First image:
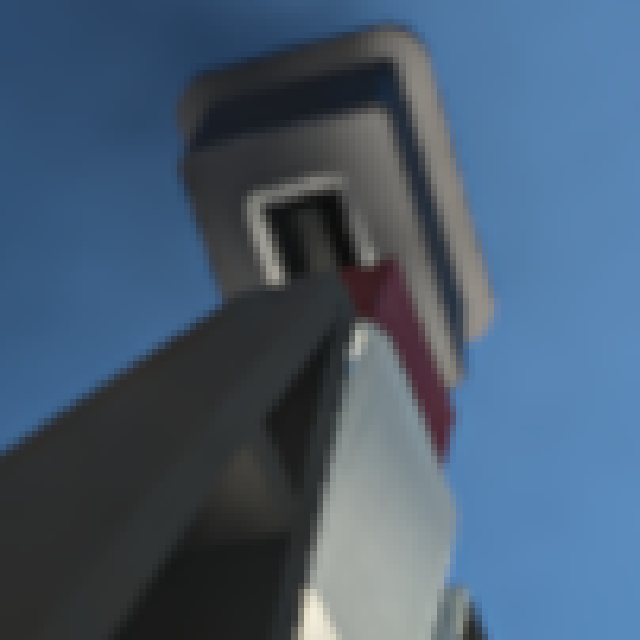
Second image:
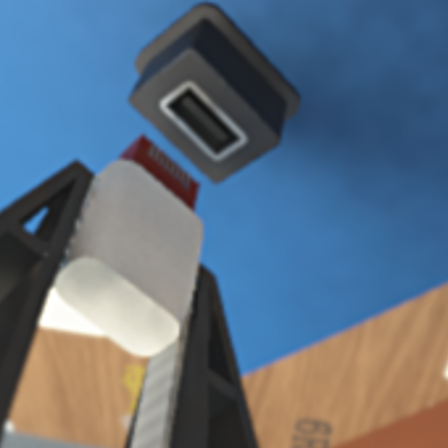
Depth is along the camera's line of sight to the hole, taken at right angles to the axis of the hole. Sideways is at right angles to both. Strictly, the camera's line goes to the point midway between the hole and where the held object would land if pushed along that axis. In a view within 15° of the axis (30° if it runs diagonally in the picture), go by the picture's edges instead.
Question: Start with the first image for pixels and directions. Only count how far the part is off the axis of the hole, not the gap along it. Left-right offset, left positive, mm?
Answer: -4.7 mm
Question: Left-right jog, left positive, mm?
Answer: 4.7 mm
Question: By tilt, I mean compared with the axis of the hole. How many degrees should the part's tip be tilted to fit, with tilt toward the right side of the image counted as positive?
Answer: -7°
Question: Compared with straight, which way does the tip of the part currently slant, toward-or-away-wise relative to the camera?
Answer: Toward the camera
